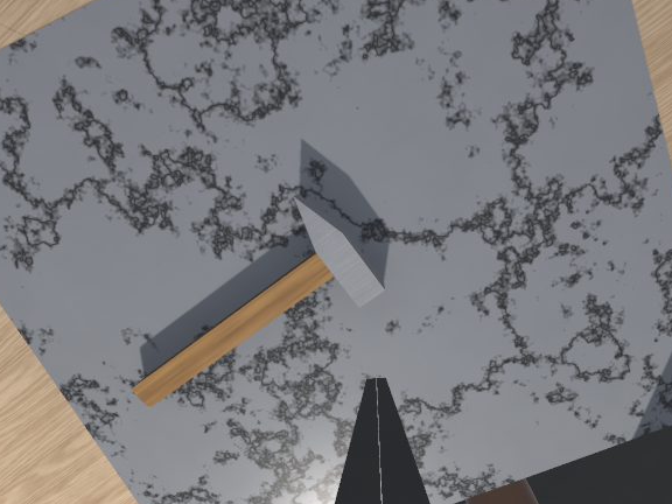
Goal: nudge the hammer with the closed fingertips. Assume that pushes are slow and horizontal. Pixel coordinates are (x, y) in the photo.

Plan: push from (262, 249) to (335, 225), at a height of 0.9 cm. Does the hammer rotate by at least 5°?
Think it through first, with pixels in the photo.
In the photo, it goes mostly right.
The center of mass is at (329, 265).
The push's line passes above the center of mass.
Pushing right, above the center of mass, turns it clockwise.
Answer: Yes
